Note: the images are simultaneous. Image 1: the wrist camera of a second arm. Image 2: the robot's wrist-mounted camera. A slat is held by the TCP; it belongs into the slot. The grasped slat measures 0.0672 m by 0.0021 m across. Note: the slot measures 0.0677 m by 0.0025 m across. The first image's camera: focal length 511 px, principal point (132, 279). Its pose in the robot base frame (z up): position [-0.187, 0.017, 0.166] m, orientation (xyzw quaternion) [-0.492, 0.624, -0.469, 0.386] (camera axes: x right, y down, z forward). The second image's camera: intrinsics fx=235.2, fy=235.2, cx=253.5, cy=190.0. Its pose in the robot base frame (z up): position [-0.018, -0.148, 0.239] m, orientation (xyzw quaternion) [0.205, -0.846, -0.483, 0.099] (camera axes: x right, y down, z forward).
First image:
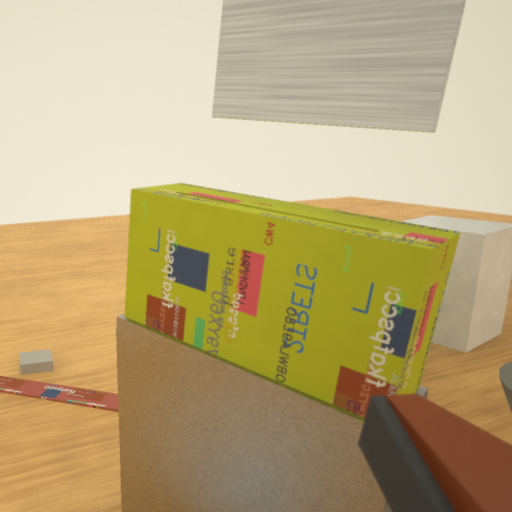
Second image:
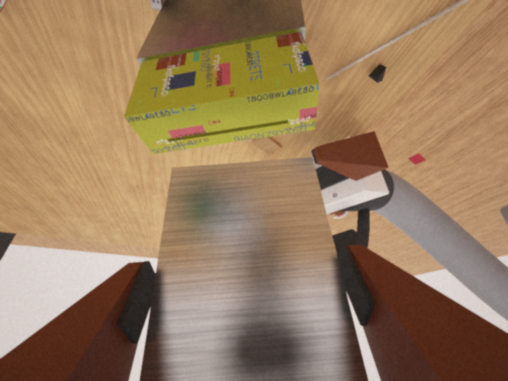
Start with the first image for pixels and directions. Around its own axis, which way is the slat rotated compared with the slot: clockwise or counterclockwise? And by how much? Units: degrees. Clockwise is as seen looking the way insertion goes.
5.9° clockwise
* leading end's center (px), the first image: (305, 123)
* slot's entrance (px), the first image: (264, 209)
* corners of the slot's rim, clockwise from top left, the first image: (175, 192), (180, 192), (379, 230), (376, 231)
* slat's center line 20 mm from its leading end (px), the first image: (317, 46)
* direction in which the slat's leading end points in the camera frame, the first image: [-0.05, 0.95, 0.32]
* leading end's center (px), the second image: (242, 163)
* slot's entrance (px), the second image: (226, 131)
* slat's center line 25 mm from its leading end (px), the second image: (244, 209)
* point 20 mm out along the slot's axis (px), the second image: (227, 159)
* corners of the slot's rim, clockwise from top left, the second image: (167, 138), (287, 119), (287, 123), (169, 142)
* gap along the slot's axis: 25 mm
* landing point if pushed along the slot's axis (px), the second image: (240, 126)
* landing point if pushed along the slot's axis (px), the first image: (291, 213)
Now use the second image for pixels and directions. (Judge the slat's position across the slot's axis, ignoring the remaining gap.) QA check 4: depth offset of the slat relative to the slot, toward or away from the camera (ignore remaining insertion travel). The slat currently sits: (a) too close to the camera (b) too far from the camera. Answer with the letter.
a
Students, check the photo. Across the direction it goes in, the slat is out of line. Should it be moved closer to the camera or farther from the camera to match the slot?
Farther
